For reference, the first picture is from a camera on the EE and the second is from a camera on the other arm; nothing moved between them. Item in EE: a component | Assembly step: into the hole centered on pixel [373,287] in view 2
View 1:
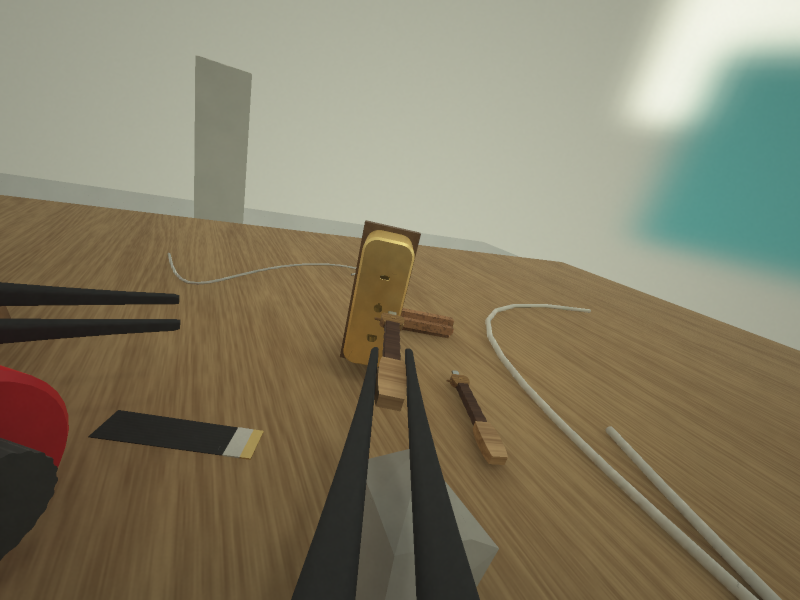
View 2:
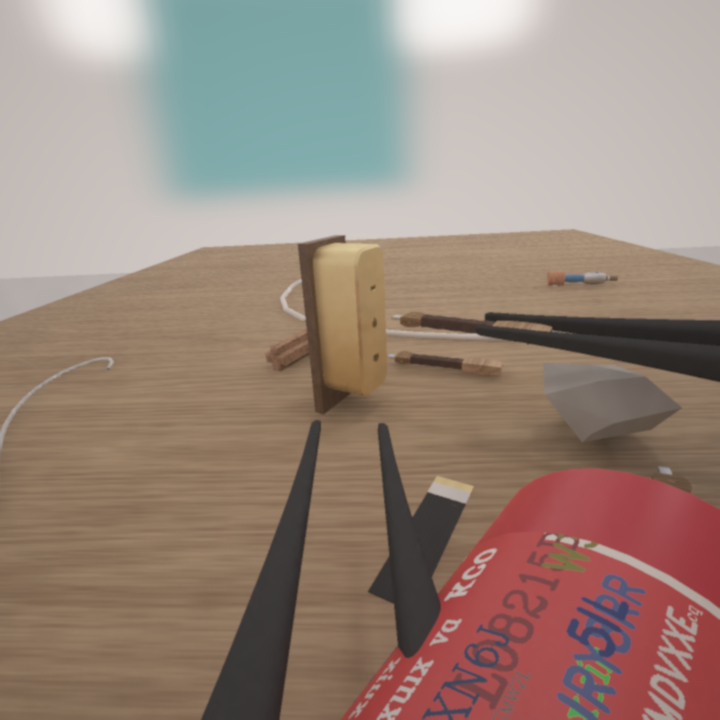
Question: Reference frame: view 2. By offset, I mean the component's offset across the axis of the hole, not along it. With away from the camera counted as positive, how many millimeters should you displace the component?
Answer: -10.9 mm
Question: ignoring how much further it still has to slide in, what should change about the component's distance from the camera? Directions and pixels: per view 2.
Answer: make it closer
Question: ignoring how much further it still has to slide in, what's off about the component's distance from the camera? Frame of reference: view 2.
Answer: it's too far
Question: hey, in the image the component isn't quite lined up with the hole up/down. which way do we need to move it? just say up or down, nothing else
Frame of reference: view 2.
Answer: up
